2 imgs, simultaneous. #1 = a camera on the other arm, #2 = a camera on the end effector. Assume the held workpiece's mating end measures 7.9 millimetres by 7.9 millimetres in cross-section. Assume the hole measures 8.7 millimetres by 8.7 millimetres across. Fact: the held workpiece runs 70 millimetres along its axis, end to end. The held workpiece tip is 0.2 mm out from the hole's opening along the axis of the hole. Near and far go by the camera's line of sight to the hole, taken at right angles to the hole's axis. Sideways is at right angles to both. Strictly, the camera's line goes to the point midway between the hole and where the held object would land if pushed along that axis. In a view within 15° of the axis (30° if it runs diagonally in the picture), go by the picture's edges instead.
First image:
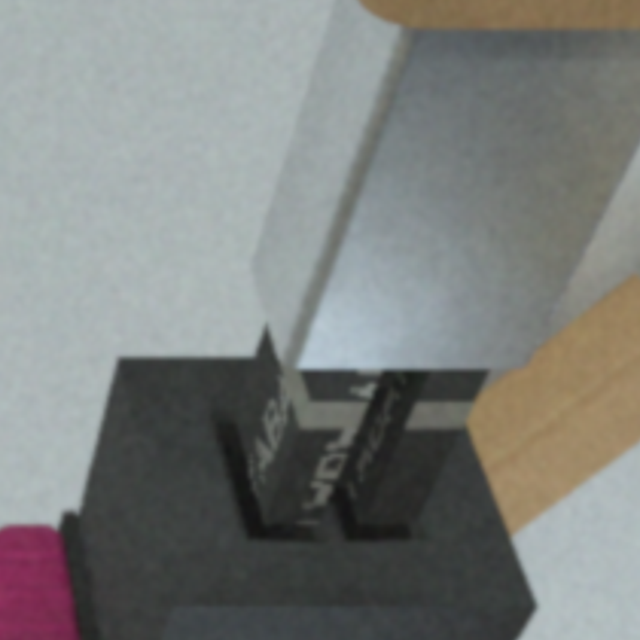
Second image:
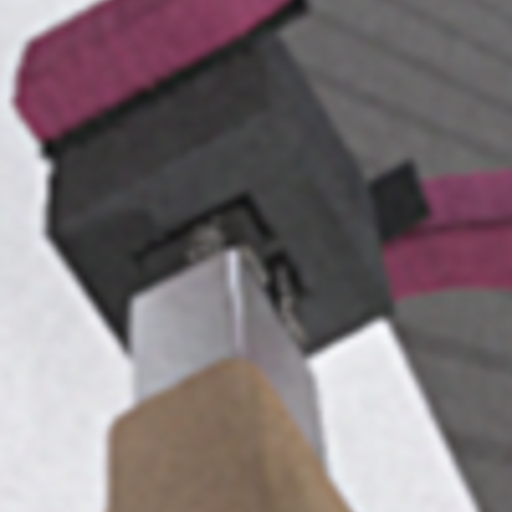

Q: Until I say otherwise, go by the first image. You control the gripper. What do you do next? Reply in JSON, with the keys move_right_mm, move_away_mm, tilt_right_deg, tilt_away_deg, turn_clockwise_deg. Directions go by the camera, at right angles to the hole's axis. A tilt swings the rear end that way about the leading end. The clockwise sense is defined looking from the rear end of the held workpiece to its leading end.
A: {"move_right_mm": -0.2, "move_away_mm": -0.1, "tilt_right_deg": 0, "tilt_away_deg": 0, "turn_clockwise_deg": 0}
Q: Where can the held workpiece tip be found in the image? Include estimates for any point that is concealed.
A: [320, 471]
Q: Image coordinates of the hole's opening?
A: [314, 473]
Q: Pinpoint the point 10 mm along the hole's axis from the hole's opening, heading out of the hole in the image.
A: [371, 333]
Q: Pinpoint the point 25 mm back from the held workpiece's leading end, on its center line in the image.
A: [488, 63]
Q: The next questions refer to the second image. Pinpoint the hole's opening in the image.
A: [222, 273]
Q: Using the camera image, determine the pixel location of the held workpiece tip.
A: [220, 271]
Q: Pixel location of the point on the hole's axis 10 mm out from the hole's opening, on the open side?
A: [227, 337]
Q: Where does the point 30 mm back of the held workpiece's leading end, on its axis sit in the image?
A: [235, 486]
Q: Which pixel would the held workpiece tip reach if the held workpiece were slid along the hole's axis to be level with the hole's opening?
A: [220, 271]
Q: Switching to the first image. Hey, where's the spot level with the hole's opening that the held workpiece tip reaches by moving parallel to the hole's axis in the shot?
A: [319, 473]
